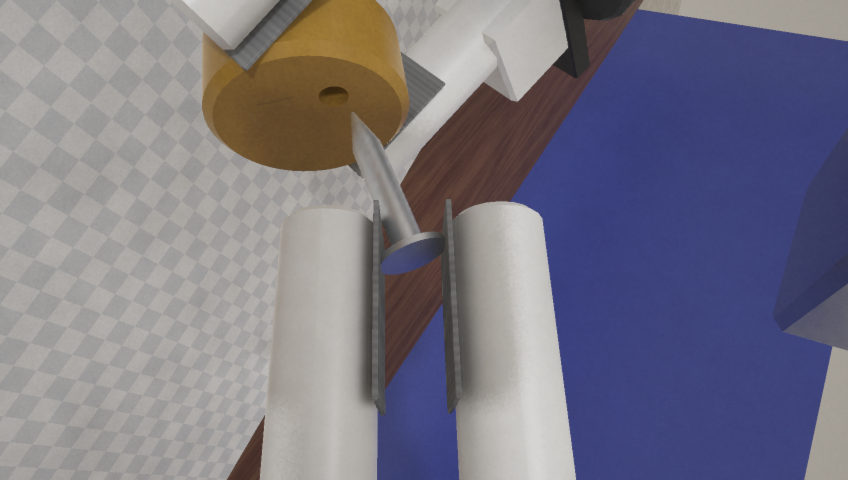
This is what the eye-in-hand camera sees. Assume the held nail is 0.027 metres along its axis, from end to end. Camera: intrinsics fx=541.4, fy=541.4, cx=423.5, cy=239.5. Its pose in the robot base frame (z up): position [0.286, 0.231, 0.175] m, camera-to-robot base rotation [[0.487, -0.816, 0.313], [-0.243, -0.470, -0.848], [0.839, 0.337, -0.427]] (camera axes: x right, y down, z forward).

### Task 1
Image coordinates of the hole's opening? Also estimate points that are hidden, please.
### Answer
(333, 96)
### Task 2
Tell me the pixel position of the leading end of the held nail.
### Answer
(352, 113)
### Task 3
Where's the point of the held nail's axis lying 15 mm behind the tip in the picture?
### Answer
(384, 187)
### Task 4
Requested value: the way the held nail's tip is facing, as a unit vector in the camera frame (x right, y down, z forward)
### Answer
[-0.37, -0.85, 0.37]
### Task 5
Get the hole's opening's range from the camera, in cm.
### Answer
9.8 cm
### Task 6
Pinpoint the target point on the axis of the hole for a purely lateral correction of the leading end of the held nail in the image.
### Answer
(337, 125)
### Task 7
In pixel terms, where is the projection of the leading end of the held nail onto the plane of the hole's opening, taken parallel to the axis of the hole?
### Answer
(348, 83)
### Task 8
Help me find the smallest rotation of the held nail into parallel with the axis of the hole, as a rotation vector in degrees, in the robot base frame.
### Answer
[0, -12, -3]
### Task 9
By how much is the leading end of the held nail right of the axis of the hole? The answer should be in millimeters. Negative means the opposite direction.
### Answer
3
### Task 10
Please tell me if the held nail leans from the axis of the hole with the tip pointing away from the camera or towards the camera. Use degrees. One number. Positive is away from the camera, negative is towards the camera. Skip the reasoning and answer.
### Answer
0.9
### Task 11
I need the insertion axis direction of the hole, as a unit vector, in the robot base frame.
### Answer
[0.78, 0.13, -0.61]
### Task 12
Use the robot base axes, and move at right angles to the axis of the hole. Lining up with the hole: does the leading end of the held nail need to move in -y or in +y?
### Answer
-y
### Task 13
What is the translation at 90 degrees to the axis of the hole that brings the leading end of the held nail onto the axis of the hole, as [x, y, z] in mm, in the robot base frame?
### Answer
[-1.9, -2.0, -2.9]
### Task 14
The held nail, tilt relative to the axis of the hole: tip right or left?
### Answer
Left
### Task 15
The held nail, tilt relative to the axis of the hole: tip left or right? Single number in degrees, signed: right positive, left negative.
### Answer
-12.7
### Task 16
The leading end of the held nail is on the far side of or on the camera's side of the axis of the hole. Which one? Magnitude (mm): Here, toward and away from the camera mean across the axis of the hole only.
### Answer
3 mm to the camera's side
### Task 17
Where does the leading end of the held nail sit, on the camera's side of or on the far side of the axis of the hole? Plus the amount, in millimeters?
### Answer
3 mm to the camera's side
